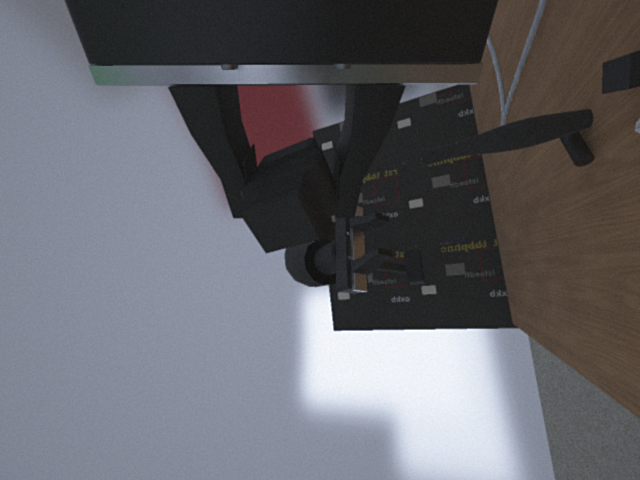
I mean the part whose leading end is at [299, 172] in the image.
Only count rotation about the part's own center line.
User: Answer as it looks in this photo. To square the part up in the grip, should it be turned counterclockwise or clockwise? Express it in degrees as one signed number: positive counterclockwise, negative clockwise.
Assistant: -23
